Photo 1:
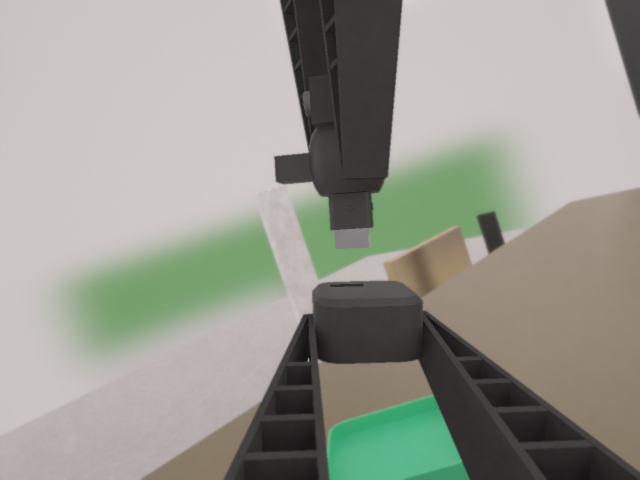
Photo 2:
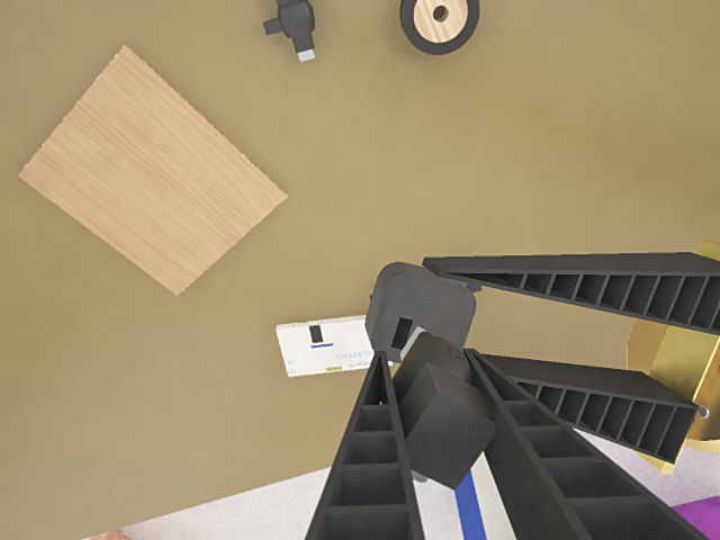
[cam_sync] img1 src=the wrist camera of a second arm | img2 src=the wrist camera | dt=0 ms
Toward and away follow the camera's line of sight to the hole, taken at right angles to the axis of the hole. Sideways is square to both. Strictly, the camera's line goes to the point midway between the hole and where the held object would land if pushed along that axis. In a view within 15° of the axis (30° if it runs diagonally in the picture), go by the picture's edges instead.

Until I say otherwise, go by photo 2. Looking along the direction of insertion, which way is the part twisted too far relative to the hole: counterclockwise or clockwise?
clockwise

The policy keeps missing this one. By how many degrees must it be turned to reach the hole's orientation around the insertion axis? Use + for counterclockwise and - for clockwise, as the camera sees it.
14°

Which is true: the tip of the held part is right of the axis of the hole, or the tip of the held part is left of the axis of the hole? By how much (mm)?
Right, 2.0 mm

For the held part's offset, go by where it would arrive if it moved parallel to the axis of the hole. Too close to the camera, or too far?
Too close.

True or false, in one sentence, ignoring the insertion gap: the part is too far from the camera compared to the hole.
False, it is not too far from the camera.

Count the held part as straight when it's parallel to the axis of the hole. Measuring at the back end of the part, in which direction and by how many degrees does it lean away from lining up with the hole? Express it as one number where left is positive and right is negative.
+5°

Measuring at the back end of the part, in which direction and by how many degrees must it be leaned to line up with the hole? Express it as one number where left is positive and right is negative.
-5°

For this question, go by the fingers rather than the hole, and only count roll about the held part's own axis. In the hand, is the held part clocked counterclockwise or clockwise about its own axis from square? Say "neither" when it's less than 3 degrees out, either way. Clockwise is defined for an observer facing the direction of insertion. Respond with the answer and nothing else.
Clockwise
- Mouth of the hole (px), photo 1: (347, 285)
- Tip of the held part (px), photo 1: (353, 248)
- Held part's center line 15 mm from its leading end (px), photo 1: (349, 196)
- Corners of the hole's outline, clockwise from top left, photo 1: (329, 284), (362, 283), (364, 286), (330, 287)
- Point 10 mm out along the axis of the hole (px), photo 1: (346, 251)
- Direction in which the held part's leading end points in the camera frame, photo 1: [0.06, 1.00, -0.02]
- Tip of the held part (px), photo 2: (414, 342)
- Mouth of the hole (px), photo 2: (402, 333)
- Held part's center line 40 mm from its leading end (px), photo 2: (438, 419)
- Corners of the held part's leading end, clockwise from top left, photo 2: (417, 326), (429, 332), (412, 359), (400, 353)
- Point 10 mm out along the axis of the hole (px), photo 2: (408, 346)
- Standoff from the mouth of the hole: 10.9 mm
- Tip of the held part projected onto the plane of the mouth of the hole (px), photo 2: (406, 328)
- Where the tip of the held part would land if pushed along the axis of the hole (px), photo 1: (353, 285)
